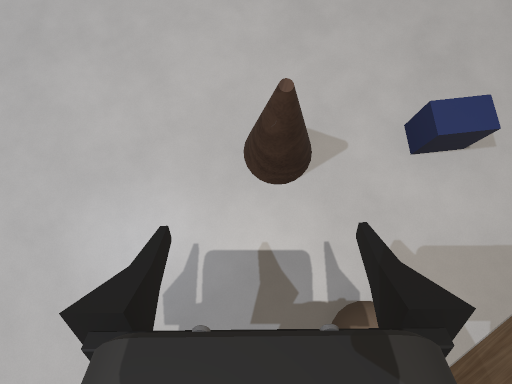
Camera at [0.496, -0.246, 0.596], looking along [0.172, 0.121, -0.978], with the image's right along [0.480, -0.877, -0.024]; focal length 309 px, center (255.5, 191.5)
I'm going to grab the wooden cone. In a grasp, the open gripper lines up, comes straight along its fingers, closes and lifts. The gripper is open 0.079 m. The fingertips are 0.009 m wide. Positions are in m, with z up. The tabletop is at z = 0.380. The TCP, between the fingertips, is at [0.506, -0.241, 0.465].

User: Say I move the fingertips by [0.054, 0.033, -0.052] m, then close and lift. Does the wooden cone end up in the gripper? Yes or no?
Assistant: Yes

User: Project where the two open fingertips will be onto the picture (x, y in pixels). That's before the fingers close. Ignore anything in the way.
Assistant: [195, 137] and [320, 134]

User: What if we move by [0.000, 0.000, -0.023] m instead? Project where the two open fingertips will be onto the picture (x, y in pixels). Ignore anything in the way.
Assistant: [183, 236] and [342, 233]

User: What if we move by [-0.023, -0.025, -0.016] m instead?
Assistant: [199, 306] and [374, 304]

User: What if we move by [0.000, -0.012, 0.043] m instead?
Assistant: [161, 240] and [441, 235]

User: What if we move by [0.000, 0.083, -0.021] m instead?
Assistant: [49, 159] and [199, 156]

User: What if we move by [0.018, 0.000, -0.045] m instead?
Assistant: [209, 211] and [347, 208]

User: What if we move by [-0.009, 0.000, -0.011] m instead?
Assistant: [166, 251] and [341, 248]

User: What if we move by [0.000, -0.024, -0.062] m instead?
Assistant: [233, 259] and [363, 257]
